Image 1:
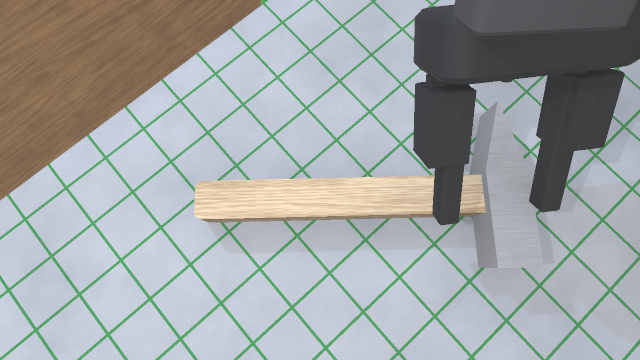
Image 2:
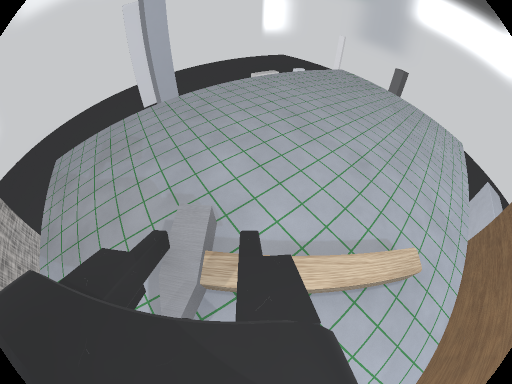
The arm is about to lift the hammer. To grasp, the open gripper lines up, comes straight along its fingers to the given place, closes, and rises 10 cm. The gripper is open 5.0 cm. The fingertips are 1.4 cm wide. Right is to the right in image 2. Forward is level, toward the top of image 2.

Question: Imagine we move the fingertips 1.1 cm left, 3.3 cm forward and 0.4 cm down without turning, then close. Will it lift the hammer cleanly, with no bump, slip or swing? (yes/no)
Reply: no

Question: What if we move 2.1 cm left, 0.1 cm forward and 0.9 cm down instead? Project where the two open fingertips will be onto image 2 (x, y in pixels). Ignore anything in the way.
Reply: (150, 240) and (212, 242)

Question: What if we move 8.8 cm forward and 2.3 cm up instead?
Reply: (189, 135) and (244, 132)

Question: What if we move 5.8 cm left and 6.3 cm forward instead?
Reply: (135, 175) and (180, 172)

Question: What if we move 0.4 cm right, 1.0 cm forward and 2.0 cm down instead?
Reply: (185, 239) and (247, 239)

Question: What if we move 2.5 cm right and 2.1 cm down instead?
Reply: (208, 252) and (274, 251)

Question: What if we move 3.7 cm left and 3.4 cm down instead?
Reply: (147, 251) and (198, 254)

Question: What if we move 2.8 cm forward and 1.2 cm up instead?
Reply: (172, 197) and (241, 195)
